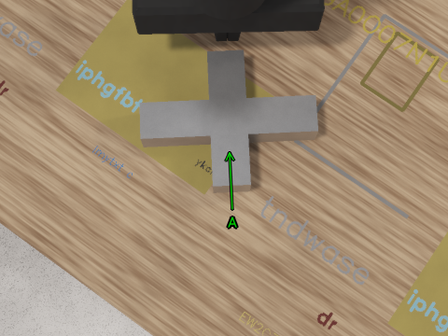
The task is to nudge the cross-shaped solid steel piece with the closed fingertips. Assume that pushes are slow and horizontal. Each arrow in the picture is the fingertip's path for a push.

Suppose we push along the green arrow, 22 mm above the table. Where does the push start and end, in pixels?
From (232, 209) to (229, 152)

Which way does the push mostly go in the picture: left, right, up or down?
up

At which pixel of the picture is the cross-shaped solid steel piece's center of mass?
(228, 121)

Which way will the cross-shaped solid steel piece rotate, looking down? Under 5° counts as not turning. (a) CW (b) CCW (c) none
c
